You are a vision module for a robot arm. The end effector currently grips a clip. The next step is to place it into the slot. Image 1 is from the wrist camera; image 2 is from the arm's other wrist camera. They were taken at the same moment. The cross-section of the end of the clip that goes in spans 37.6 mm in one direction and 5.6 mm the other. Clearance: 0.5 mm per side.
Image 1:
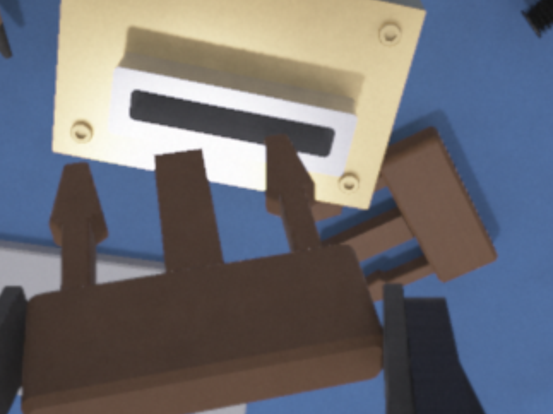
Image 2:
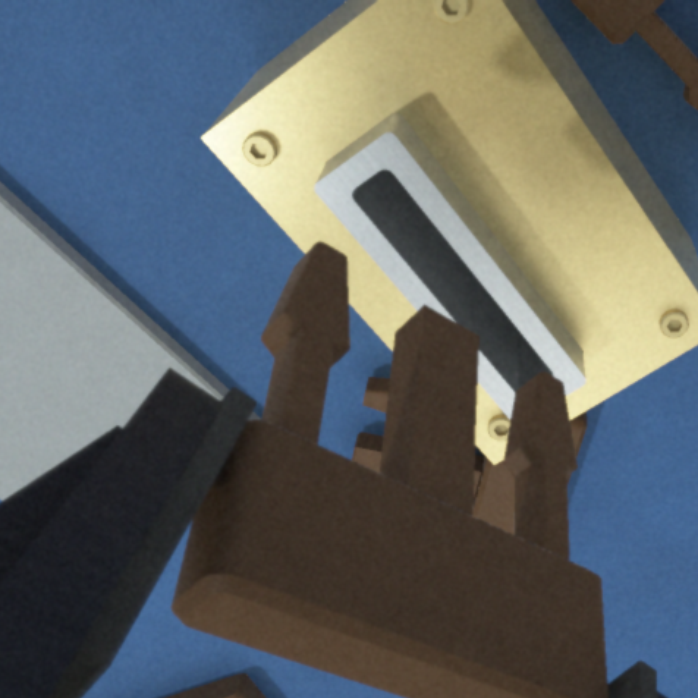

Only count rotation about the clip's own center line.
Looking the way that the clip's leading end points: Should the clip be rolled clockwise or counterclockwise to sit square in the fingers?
counterclockwise
